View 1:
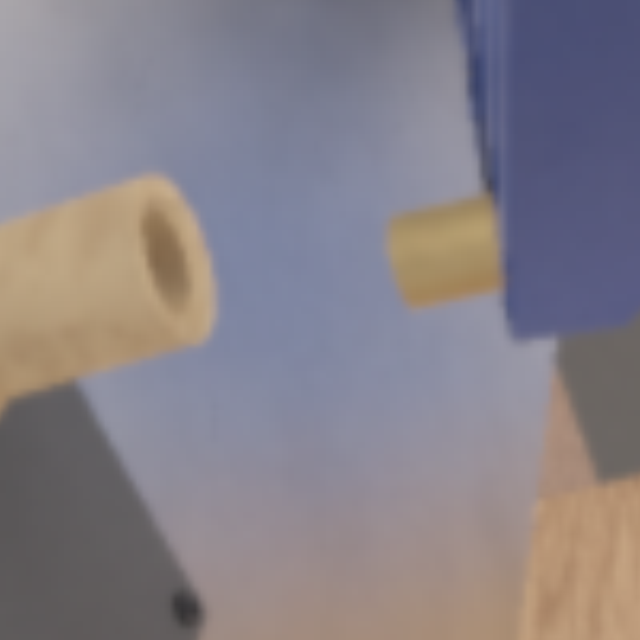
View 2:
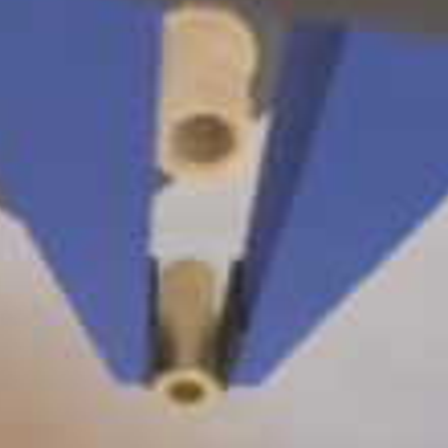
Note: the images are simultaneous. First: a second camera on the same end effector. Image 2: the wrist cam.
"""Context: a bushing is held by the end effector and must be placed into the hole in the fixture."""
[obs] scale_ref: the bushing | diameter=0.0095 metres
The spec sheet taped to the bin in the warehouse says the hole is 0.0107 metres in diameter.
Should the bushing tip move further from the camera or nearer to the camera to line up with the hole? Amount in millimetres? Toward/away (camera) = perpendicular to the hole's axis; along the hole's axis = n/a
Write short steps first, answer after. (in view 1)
View 1: tip at [404, 262], hole at [175, 259]
View 2: tip at [189, 278], hole at [202, 144]
Let g be the gap along the axis, d the offset away from view 1's camera, and s the offset downward in view 1
s ≈ 6.4 mm
In view 1 it looks 21.3 mm out along the axis: 0.92 g + 0.4 d - 0.01 s = 21.3
In view 2 it looks 21.3 mm out along the axis: 0.62 g + 0.75 d + 0.23 s = 21.3
Solving: g = 18.3 mm, d = 11.3 mm
Answer: 11.3 mm nearer
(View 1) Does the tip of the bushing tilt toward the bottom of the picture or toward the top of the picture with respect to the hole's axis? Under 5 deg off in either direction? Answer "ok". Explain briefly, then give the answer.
Tip at [404, 262]
10 mm back along its center line: [502, 240]
If it were straight, that would be at [501, 235]
The difference has a component of 4.2 px toward the bottom of the picture
At about 10.39 px/mm, that's 4.2 / 10.39 = 0.4 mm
Its tail end leans asin(0.4 / 10) = 2° that way, so its tip points toward the top of the picture
Answer: ok
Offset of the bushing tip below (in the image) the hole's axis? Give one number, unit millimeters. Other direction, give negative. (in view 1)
6.4
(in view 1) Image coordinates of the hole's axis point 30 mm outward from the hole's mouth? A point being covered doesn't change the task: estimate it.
[473, 171]
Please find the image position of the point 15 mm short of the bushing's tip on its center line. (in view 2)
[186, 350]
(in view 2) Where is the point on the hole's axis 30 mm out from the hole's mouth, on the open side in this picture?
[206, 275]
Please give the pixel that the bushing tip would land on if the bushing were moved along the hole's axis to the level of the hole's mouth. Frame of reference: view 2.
[187, 201]
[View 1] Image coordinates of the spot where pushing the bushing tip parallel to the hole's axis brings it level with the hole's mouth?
[234, 309]
